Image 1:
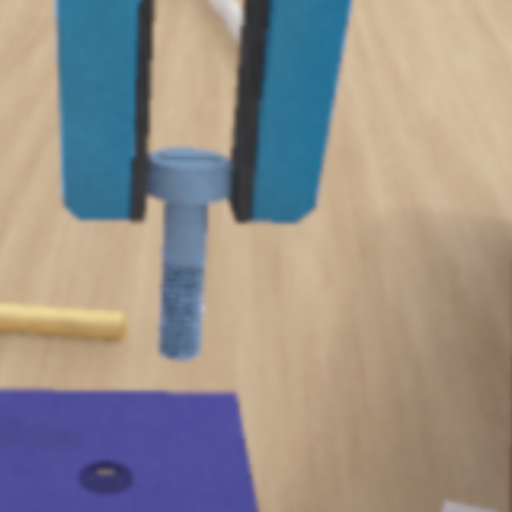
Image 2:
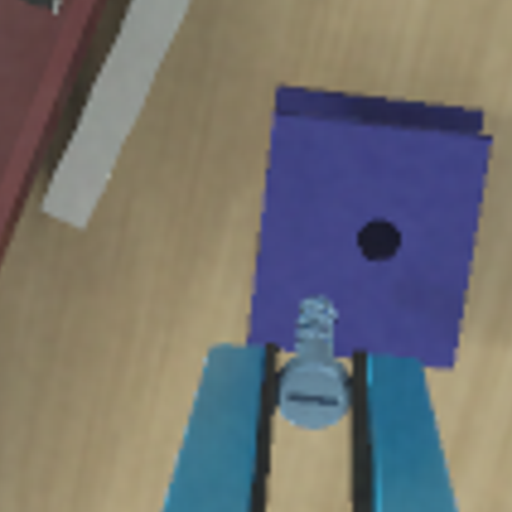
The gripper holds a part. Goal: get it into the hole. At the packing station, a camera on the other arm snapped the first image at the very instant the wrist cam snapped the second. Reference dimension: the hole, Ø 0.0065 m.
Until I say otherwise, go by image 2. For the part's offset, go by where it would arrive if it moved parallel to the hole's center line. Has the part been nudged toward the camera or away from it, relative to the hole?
Away from it
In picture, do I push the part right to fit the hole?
Yes
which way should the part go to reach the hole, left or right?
right
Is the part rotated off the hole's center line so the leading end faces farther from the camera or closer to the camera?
closer
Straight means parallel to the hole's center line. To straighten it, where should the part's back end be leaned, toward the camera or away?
It should be leaned toward the camera.
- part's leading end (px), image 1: [179, 352]
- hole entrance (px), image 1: [106, 477]
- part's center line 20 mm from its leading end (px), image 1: [187, 183]
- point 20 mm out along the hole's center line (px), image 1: [110, 327]
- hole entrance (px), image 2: [379, 241]
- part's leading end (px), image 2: [316, 310]
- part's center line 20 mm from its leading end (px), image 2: [313, 387]
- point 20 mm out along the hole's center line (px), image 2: [382, 293]
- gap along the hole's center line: 13.2 mm
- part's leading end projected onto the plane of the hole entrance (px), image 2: [317, 275]
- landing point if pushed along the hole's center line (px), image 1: [173, 446]
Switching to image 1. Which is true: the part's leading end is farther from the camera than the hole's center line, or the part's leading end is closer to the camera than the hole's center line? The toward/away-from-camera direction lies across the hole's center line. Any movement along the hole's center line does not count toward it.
farther
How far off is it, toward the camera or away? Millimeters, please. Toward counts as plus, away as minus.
-6.8 mm
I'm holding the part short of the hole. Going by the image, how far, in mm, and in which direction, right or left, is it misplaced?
7.7 mm, right
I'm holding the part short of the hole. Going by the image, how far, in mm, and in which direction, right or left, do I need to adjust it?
7.7 mm, left
